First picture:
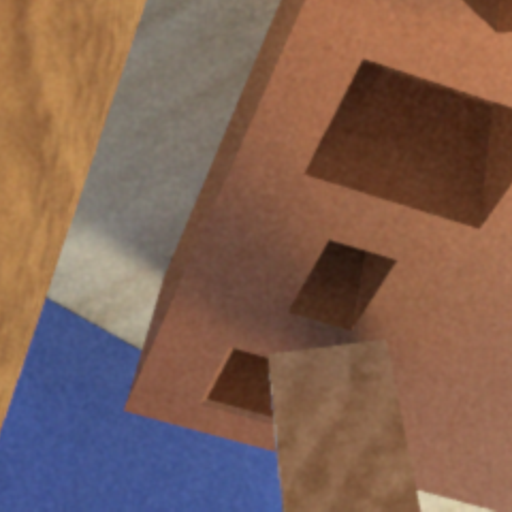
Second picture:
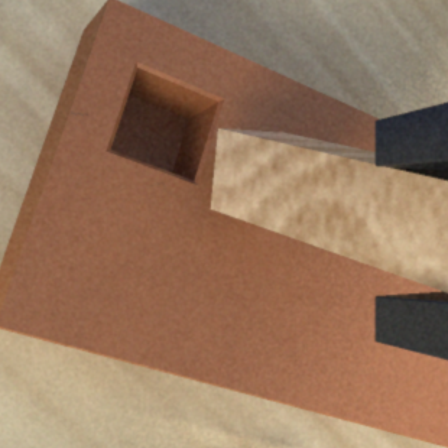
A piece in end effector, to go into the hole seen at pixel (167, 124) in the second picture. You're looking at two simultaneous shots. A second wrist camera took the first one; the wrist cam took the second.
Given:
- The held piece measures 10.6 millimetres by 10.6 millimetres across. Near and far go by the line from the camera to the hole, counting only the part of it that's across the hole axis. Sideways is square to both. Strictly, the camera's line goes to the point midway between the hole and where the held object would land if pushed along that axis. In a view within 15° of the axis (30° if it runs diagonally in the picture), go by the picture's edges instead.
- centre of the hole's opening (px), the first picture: (275,393)
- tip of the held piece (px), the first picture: (329,387)
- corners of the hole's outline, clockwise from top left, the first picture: (233,350), (348,383), (314,433), (205,403)
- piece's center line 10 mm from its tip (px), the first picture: (342,477)
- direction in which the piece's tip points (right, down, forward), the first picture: [-0.19, -0.53, 0.83]
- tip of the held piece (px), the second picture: (248,169)
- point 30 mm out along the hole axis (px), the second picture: (253,72)
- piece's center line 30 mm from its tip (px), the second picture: (402,212)
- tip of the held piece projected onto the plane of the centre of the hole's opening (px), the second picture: (237,173)
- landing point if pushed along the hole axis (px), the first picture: (336,349)
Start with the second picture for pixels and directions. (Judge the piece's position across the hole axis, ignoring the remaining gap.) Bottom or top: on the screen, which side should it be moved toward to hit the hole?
top
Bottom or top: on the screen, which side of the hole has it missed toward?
bottom
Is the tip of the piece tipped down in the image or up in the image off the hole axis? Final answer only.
up
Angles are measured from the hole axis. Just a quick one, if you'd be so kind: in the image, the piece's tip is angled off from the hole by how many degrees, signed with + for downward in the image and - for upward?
-20.2°
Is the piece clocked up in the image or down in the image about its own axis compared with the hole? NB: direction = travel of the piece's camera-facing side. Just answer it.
down
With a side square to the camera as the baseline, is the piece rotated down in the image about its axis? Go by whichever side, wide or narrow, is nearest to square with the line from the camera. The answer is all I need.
yes
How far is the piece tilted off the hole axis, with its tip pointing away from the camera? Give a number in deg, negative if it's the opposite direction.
-4.5
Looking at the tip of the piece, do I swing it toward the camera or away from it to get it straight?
Away
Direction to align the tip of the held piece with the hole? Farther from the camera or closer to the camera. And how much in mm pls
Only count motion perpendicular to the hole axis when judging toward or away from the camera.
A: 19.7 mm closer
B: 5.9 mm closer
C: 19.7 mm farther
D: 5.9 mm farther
B
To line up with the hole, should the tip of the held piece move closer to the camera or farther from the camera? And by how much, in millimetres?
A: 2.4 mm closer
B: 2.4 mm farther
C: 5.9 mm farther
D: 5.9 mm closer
D
